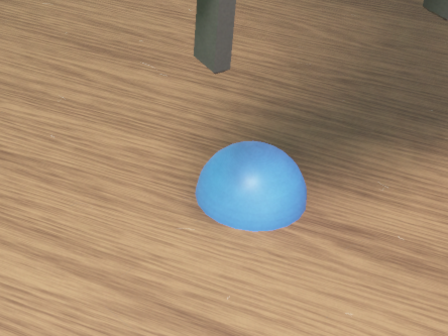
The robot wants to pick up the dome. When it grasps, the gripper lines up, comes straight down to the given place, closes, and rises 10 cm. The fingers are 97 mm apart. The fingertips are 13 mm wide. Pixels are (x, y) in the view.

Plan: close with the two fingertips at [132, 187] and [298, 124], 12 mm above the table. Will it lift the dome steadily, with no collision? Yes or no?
No
